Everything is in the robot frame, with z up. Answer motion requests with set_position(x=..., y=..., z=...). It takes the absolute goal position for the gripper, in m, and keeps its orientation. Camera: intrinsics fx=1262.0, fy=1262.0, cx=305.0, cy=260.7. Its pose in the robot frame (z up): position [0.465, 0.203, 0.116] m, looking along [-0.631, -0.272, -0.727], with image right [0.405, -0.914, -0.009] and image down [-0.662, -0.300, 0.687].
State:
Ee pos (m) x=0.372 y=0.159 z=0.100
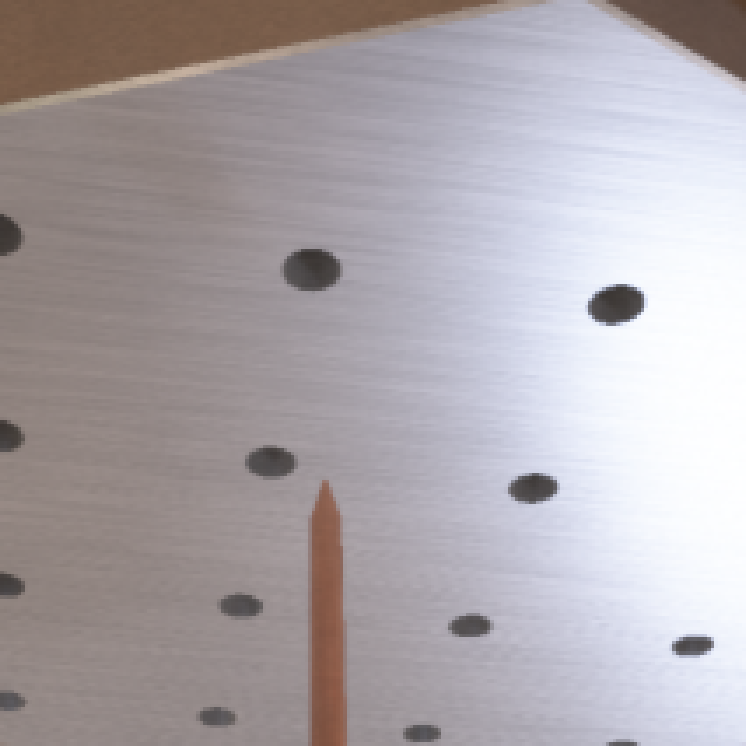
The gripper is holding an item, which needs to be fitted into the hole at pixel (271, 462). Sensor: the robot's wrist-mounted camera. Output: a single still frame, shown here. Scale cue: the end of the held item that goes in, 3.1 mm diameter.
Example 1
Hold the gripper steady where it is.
set_position(x=0.372, y=0.159, z=0.100)
